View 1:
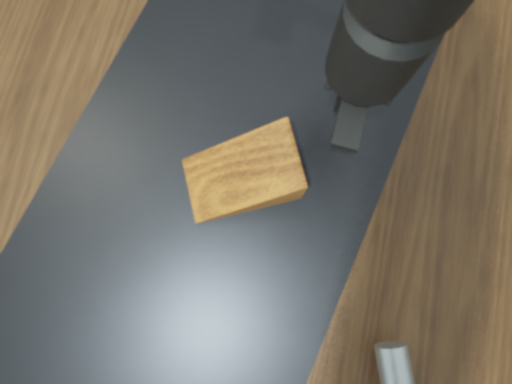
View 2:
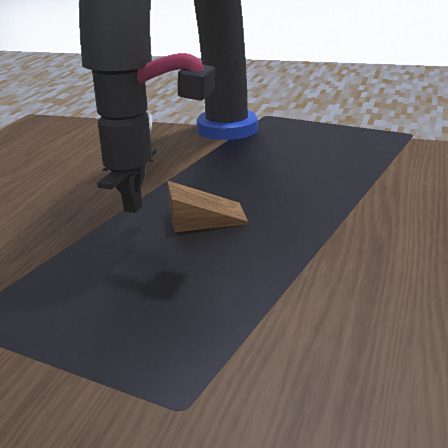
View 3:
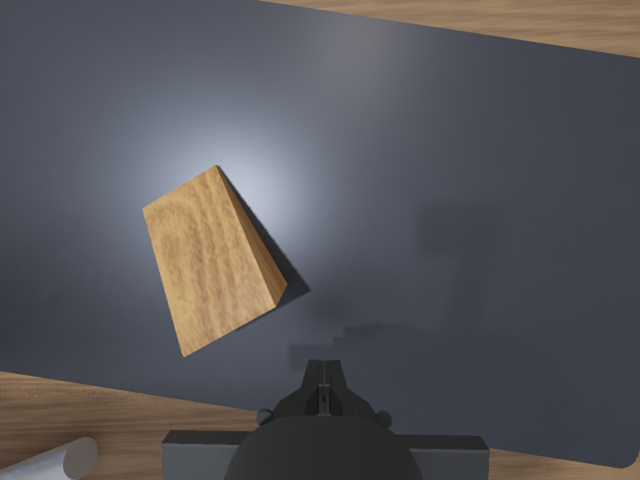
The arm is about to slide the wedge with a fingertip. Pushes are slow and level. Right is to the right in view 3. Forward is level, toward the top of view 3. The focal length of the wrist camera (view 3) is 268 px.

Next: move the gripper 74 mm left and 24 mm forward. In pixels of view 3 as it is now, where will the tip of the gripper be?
[167, 322]

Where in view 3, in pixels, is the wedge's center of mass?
[218, 267]

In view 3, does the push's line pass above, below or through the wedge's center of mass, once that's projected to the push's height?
Below it

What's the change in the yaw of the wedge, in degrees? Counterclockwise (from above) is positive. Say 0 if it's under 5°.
-31
